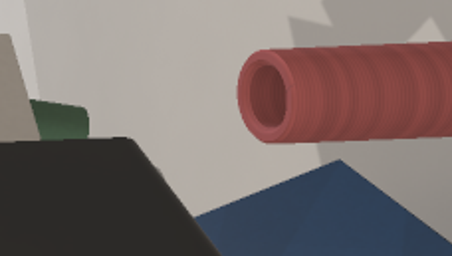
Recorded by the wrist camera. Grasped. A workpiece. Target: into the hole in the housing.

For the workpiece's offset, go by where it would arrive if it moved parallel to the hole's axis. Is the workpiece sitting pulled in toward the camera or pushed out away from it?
Pulled in toward the camera, 3 mm.

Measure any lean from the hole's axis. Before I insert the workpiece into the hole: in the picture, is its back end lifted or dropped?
Lifted

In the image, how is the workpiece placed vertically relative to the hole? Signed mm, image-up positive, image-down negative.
-4 mm

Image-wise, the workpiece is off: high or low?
Low

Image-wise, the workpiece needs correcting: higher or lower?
Higher
